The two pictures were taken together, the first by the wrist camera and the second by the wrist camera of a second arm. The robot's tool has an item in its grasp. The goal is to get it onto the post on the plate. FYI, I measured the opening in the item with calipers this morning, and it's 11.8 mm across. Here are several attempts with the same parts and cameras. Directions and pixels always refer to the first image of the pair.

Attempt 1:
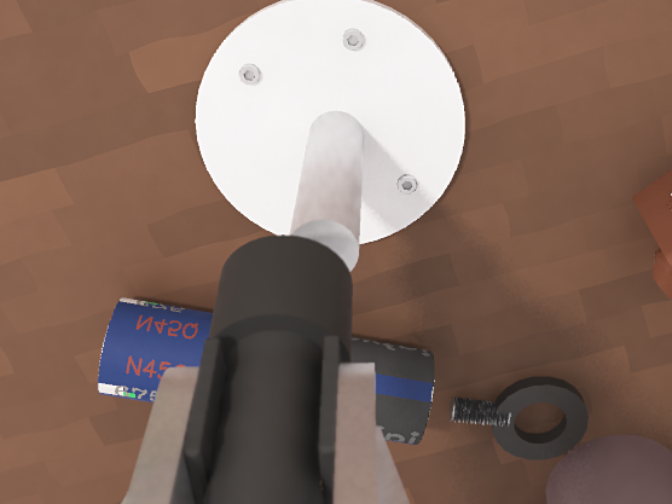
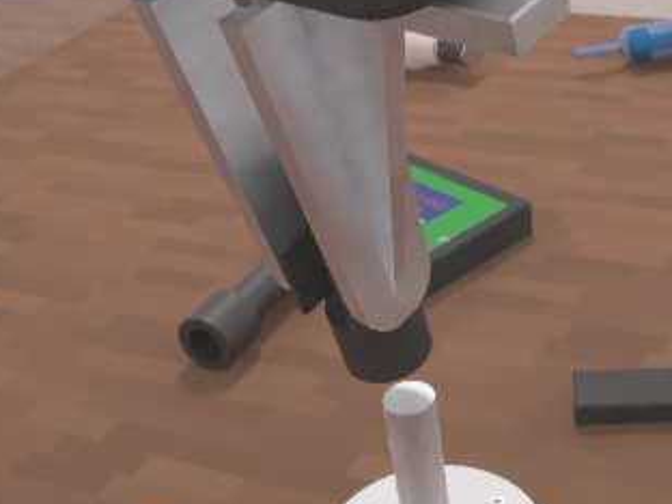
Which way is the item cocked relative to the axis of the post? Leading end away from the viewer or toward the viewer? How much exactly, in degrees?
11° toward

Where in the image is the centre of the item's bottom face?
(286, 284)

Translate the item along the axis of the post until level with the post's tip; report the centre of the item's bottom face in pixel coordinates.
(293, 248)

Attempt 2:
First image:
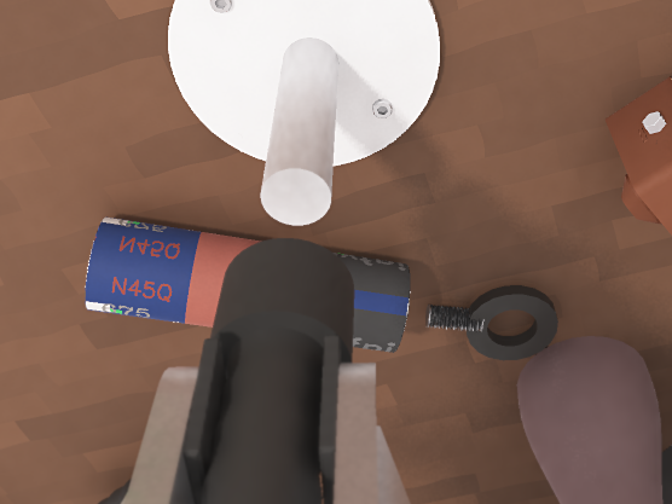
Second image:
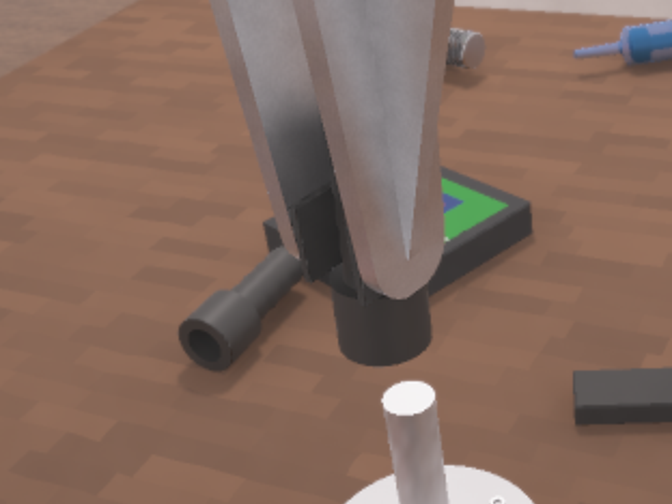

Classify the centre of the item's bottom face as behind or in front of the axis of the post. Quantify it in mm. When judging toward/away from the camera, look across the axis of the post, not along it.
3.8 mm behind

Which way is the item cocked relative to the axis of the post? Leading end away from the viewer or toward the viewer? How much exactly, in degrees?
2° away

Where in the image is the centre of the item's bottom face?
(289, 289)

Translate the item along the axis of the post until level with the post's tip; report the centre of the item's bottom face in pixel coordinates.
(296, 216)
